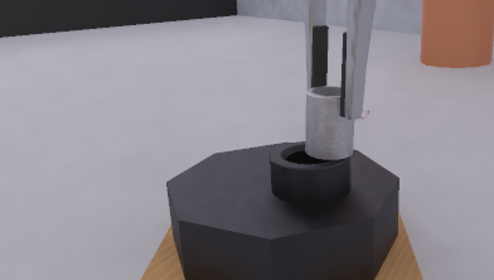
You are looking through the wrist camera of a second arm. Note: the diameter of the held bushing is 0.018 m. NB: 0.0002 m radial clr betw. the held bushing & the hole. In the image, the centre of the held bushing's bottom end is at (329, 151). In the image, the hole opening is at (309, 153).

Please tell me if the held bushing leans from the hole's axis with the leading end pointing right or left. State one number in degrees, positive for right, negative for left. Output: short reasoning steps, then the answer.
Leading end at (329, 151)
20 mm back along its center line: (330, 99)
If it were straight, that would be at (328, 99)
The difference has a component of 2.6 px right
At about 2.75 px/mm, that's 2.6 / 2.75 = 0.9 mm
Its back end leans asin(0.9 / 20) = 3° that way, so its leading end points left
Answer: -3

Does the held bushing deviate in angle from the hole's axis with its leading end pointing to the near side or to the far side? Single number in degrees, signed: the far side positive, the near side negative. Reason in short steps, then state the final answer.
Leading end at (329, 151)
20 mm back along its center line: (330, 99)
If it were straight, that would be at (328, 99)
The difference has a component of 0.2 px to the near side
At about 0.67 px/mm, that's 0.2 / 0.67 = 0.3 mm
Its back end leans asin(0.3 / 20) = 1° that way, so its leading end points to the far side
Answer: +1

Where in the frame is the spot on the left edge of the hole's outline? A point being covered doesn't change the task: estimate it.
(285, 154)

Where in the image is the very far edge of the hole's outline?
(310, 145)

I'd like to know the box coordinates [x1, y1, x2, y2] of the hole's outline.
[285, 145, 334, 162]

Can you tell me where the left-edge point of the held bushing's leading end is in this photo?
(305, 150)

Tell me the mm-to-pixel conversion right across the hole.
2.6

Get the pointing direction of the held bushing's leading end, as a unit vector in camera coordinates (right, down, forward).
[0.01, 0.95, 0.32]

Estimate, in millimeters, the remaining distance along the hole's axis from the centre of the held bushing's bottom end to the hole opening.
0.6 mm

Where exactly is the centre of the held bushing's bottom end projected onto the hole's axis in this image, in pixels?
(309, 152)

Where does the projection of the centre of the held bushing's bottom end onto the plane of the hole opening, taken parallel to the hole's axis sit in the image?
(329, 152)
